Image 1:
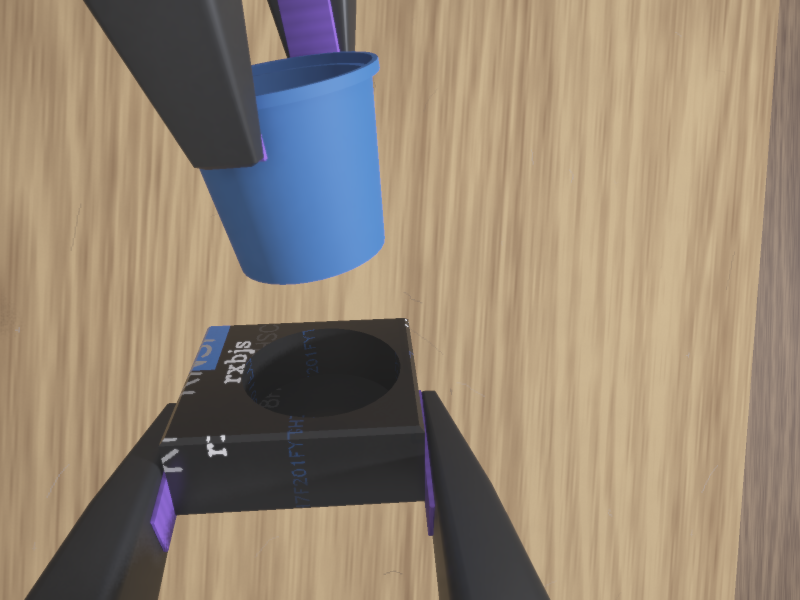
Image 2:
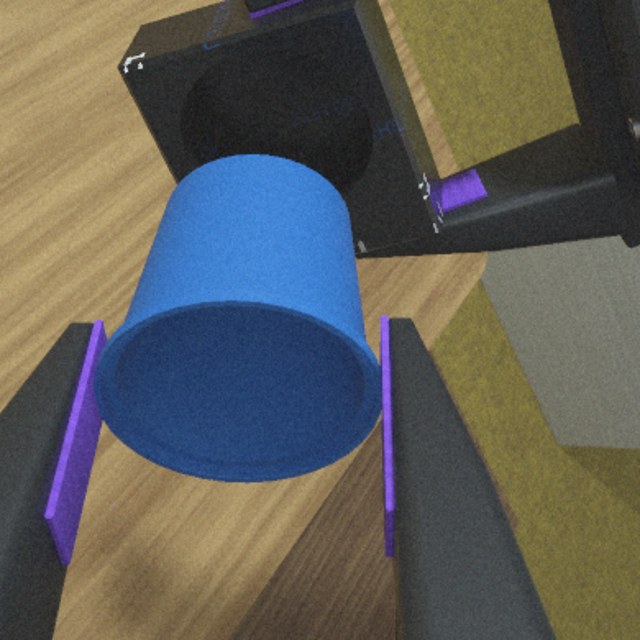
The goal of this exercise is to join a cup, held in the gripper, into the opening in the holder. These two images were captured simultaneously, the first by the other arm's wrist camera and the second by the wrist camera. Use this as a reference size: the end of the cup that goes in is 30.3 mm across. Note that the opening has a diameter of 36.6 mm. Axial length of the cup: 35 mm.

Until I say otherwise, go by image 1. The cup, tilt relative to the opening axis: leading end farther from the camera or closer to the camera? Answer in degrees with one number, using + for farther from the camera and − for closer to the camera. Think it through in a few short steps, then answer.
If it were straight, the cup would be seen about 67° from end-on
It's seen about 67° from end-on
Its back end leans 67 - 67 = 0°
=> 0
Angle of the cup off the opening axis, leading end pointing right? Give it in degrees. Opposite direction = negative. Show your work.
Leading end at [313, 249]
30 mm back along its center line: [278, 104]
If it were straight, that would be at [300, 101]
The difference has a component of 22.6 px left
At about 5.42 px/mm, that's 22.6 / 5.42 = 4.2 mm
Its back end leans asin(4.2 / 30) = 8° that way, so its leading end points right
=> 8
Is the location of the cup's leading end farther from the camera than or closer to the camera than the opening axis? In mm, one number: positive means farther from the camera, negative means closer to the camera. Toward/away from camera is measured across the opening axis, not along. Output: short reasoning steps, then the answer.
Image 1: leading end at [313, 249], opening at [322, 368]
Image 2: leading end at [258, 226], opening at [276, 136]
Let g be the gap along the axis, d the offset away from image 1's camera, and s the offset to the right in image 1
s ≈ 0.4 mm
In image 1 it looks 24.7 mm out along the axis: 0.83 g + 0.55 d = 24.7
In image 2 it looks 0.6 mm across the axis (right is positive): -0.78 d - 0.62 s = 0.6
Solving: g = 30.5 mm, d = -1.1 mm
=> -1.1
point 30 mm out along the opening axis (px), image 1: [311, 249]
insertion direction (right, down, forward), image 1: [0.02, 0.89, 0.46]
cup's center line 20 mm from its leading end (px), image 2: [248, 316]
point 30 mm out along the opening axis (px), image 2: [253, 228]
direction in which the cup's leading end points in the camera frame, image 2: [-0.04, -0.63, 0.78]
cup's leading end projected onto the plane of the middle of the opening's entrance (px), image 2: [281, 133]
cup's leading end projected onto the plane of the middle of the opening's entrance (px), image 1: [323, 370]
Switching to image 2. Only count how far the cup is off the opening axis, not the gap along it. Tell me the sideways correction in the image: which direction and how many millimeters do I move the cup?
Left, 0.6 mm
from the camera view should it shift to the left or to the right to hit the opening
to the left
